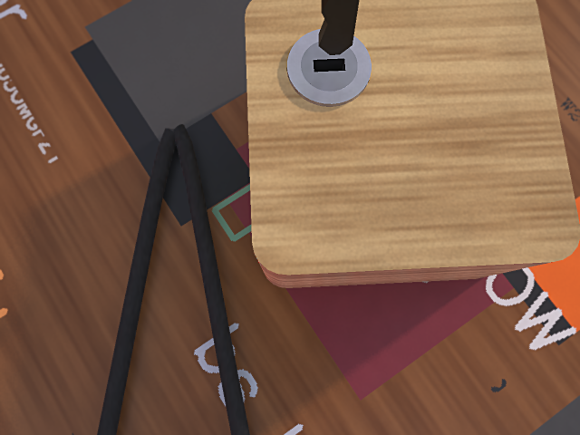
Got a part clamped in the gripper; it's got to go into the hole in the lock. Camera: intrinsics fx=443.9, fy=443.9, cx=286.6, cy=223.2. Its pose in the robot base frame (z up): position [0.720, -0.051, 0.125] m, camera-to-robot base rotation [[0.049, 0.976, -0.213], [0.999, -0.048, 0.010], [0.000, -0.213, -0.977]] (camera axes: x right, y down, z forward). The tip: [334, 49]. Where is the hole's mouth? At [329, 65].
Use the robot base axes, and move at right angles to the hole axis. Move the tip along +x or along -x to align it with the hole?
-x
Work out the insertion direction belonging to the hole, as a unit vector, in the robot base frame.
[0.00, 0.00, -1.00]
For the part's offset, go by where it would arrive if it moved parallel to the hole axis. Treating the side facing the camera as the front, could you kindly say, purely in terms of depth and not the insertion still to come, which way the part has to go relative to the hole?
Toward the back
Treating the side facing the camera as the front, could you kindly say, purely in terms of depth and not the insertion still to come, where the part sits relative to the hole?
In front of it
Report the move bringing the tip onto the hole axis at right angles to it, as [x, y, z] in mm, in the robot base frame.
[-2.4, 0.0, 0.0]
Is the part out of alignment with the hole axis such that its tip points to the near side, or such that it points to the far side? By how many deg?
Far side, 0.7°
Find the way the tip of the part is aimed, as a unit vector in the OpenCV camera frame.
[0.05, 0.21, 0.98]
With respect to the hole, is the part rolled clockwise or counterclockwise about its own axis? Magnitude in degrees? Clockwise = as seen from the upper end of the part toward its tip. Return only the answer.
Clockwise, 2.8°
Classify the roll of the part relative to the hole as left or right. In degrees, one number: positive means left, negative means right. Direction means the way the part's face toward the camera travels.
2.8
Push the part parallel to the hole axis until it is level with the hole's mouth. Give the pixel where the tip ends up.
[329, 75]
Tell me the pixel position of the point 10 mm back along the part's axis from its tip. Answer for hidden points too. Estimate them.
[337, 15]
